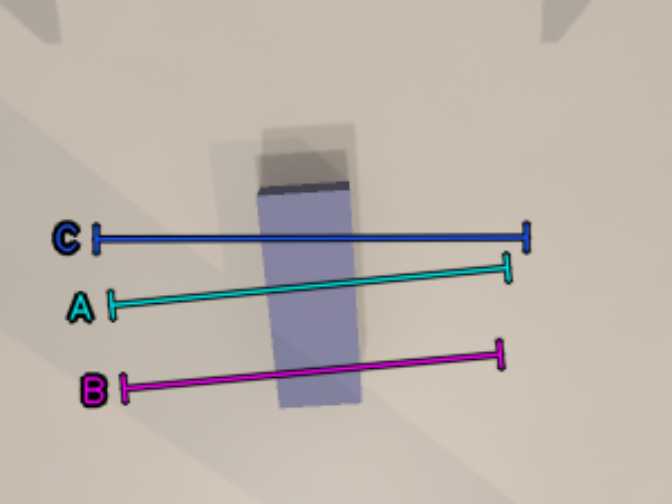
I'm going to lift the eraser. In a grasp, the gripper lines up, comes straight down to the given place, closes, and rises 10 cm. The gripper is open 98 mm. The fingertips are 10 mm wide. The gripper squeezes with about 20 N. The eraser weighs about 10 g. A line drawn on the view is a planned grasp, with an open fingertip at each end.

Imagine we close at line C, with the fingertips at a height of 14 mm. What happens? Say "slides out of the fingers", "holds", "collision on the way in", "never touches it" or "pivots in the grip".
never touches it
